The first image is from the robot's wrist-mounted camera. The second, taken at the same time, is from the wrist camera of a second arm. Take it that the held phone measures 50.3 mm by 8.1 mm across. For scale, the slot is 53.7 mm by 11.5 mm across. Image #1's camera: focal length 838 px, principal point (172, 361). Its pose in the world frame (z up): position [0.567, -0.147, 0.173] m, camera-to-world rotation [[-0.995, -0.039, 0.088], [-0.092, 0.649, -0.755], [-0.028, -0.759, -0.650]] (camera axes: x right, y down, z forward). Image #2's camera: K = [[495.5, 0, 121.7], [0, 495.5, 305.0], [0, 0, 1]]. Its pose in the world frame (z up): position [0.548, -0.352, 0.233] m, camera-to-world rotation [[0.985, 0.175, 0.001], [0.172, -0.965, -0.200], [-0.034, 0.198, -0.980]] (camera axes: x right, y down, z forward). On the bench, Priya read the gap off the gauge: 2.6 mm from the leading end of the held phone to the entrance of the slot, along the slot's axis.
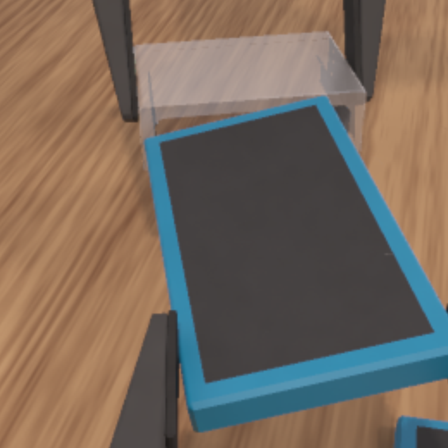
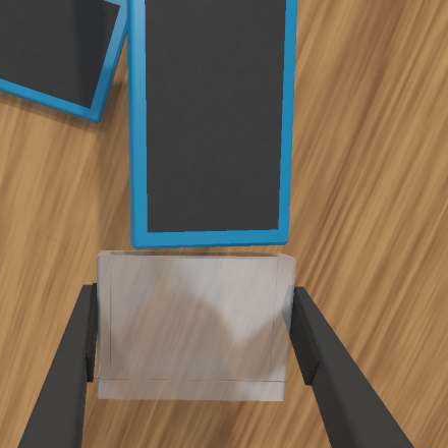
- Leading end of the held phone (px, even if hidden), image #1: (236, 128)
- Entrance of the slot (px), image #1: (252, 132)
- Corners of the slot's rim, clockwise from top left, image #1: (154, 119), (351, 105), (347, 144), (156, 158)
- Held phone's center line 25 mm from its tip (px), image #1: (252, 174)
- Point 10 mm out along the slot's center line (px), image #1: (258, 148)
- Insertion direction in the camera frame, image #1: [-0.07, -0.64, 0.76]
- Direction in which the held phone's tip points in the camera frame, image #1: [-0.10, -0.66, 0.74]
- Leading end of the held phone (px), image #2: (209, 246)
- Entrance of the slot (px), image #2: (192, 253)
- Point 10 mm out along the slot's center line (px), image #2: (194, 222)
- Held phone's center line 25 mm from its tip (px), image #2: (210, 165)
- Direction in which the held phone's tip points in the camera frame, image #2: [0.02, 0.98, 0.17]
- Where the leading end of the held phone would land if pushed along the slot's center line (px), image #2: (209, 254)
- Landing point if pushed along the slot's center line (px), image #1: (235, 124)

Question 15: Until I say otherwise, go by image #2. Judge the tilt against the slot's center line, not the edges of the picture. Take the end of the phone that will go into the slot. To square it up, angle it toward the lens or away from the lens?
Away from the lens

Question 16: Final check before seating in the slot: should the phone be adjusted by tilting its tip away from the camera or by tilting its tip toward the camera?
It should be adjusted by tilting its tip 1.7° away from the camera.

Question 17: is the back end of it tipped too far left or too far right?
left

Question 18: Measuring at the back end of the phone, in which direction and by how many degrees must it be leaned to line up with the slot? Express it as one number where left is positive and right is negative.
-1.9°

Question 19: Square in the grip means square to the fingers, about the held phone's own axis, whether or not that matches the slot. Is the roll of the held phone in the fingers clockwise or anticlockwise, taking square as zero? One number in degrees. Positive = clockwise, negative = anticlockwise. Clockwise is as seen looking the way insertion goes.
-9.3

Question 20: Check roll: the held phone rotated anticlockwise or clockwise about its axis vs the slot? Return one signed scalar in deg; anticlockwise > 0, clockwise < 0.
9.4

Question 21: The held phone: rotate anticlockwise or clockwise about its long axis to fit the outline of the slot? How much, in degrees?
9.4 deg clockwise
